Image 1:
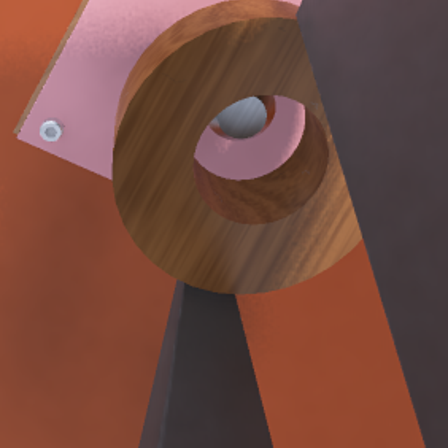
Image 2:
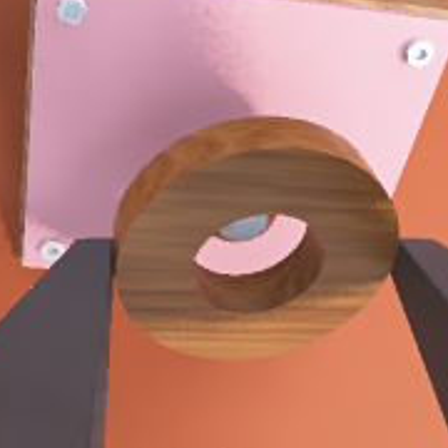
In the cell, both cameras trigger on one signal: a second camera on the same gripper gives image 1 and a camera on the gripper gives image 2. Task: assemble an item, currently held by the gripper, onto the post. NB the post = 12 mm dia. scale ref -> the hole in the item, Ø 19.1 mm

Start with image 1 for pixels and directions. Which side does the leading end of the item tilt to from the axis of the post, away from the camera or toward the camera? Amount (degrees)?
Away, 1°
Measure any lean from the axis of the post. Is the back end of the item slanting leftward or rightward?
It slants rightward.
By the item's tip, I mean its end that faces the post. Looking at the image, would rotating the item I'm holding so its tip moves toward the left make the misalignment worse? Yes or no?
Yes
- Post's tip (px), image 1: (242, 116)
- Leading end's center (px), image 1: (246, 123)
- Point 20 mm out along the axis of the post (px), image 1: (274, 235)
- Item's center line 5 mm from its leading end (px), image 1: (255, 145)
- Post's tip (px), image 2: (241, 220)
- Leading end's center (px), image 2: (245, 229)
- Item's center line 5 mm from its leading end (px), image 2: (253, 252)
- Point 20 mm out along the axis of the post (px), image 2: (265, 315)
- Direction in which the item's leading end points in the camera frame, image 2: [-0.10, -0.56, 0.82]
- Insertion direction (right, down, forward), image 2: [-0.03, -0.51, 0.86]
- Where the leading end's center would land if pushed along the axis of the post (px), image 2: (243, 221)
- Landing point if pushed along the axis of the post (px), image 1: (244, 114)
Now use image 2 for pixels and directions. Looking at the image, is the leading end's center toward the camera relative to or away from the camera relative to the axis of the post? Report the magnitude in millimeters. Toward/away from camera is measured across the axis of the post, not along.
Away, 0.3 mm
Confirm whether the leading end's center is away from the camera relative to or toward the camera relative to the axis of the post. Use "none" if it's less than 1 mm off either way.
none
